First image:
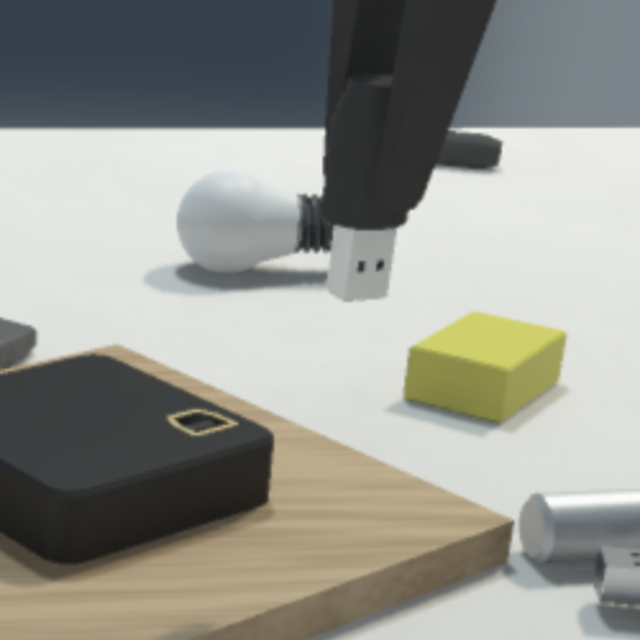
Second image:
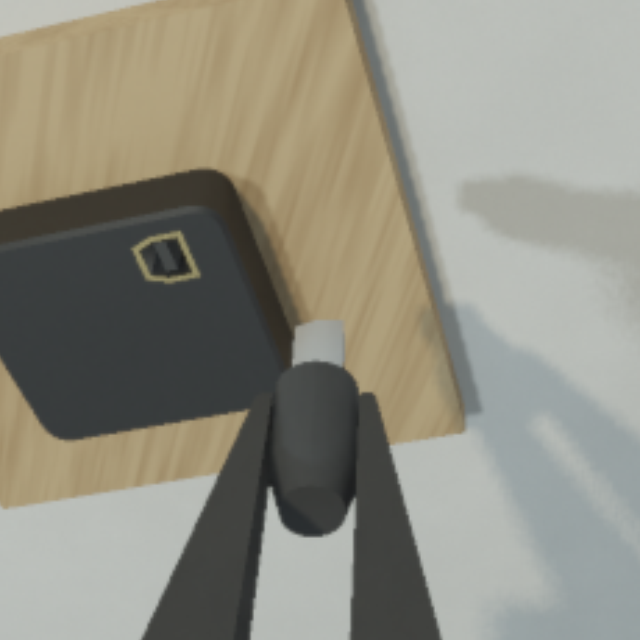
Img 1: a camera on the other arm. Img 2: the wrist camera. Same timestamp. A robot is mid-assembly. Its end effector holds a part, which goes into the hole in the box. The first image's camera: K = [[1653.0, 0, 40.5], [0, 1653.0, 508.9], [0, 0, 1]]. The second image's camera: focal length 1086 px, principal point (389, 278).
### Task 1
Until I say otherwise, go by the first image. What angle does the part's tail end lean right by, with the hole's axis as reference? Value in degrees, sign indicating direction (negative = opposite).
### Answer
1
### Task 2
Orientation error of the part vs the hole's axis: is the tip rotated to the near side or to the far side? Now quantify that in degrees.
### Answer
0 degrees
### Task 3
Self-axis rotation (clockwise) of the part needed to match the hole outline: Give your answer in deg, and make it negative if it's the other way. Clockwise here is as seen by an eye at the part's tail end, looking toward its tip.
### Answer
-14
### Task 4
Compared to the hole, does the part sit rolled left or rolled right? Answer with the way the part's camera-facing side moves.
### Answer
left
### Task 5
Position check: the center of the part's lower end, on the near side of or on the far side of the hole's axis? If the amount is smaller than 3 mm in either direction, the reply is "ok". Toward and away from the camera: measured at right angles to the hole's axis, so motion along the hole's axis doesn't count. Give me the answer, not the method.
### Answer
near side
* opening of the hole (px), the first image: (199, 421)
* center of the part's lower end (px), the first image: (353, 293)
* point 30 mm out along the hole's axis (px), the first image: (211, 260)
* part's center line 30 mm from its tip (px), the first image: (379, 104)
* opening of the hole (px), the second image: (164, 259)
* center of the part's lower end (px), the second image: (320, 339)
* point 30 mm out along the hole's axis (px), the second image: (134, 373)
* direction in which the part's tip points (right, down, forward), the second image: [-0.02, -0.61, 0.80]
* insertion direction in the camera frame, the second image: [0.00, -0.62, 0.79]
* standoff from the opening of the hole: 32 mm
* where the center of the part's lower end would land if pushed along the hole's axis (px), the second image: (329, 217)
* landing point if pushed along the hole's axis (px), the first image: (332, 478)
